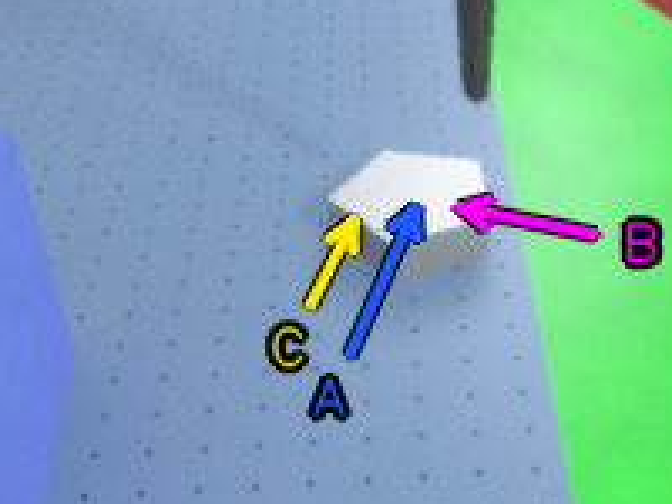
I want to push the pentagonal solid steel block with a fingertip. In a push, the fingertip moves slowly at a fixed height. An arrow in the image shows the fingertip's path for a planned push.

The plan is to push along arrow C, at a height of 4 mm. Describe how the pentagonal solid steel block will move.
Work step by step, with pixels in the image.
The push goes from [310, 305] to [353, 221].
In the image, it goes mostly up.
The center of mass is at [415, 212]. Projected to the push's height, it's at [415, 220].
The push's line passes left of the center of mass.
Pushing up, left of the center of mass, turns it clockwise.
Answer: It slides, and turns clockwise by about 20° (seen from above).
